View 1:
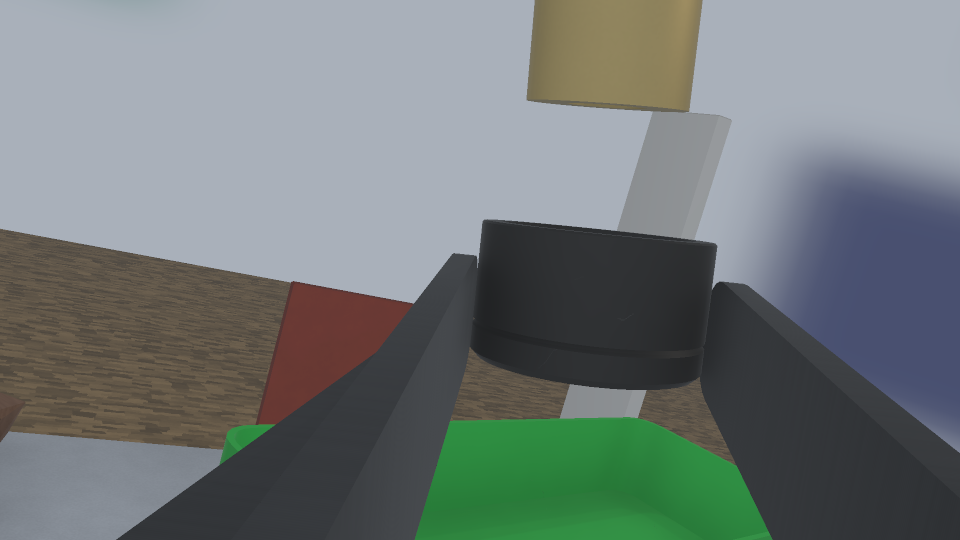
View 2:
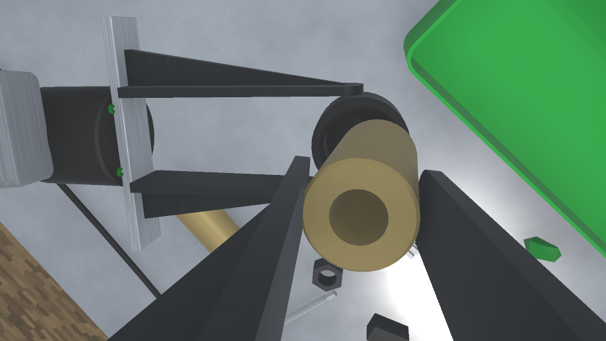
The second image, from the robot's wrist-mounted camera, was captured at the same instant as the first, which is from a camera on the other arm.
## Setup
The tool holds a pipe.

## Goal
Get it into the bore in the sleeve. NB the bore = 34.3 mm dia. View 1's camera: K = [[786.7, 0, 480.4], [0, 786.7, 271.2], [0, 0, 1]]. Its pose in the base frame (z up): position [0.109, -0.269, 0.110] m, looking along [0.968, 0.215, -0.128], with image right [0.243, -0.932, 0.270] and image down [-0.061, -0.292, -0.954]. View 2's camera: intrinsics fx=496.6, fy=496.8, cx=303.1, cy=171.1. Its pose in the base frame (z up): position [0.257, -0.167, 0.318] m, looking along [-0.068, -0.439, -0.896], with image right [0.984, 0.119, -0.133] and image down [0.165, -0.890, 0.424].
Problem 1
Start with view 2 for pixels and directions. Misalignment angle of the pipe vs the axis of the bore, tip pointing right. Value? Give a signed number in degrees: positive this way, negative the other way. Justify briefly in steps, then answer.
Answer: Tip at [376, 158]
50 mm back along its center line: [366, 193]
If it were straight, that would be at [381, 196]
The difference has a component of 15.9 px left
At about 3.21 px/mm, that's 15.9 / 3.21 = 5.0 mm
Its back end leans asin(5.0 / 50) = 6° that way, so its tip points right
Answer: 6

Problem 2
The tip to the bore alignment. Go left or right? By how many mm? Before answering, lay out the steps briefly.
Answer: Tip at [376, 158], bore at [360, 147]
Gap along the axis ≈ 25.2 mm
Pushed straight in, it lands at [374, 145]
Its miss has a component of 14.3 px right
Scale that way ≈ 2.19 px/mm
Offset = 14.3 / 2.19 = 6.5 mm
Answer: left, 6.5 mm

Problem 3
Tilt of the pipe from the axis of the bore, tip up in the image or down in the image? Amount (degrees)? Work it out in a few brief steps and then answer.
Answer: Tip at [376, 158]
50 mm back along its center line: [366, 193]
If it were straight, that would be at [381, 196]
The difference has a component of 2.3 px up in the image
At about 3.03 px/mm, that's 2.3 / 3.03 = 0.8 mm
Its back end leans asin(0.8 / 50) = 1° that way, so its tip points down in the image
Answer: down, 1°

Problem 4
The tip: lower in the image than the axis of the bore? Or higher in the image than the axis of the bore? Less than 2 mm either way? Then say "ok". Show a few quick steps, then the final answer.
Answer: Tip at [376, 158], bore at [360, 147]
Gap along the axis ≈ 25.2 mm
Pushed straight in, it lands at [374, 145]
Its miss has a component of 1.7 px up in the image
Scale that way ≈ 2.13 px/mm
Offset = 1.7 / 2.13 = 0.8 mm
Answer: ok

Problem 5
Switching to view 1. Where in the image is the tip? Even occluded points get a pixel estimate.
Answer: [606, 106]

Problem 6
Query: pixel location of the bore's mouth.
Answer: [597, 230]

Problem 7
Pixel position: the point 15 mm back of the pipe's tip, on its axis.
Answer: [614, 29]

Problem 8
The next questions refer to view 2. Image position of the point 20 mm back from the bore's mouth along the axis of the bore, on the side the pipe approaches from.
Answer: [360, 157]

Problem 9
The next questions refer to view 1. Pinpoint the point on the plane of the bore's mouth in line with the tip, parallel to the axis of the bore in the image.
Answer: [592, 229]

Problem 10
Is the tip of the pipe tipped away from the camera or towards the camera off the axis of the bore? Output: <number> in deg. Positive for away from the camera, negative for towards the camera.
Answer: 6

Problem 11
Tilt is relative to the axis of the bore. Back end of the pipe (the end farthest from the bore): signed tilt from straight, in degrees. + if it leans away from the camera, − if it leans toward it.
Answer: -6°

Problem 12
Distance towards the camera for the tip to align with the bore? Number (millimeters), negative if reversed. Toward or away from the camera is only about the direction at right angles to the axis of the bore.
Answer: 6.5

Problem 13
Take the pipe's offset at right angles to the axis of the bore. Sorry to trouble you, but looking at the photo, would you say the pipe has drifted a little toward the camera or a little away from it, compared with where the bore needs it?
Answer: away
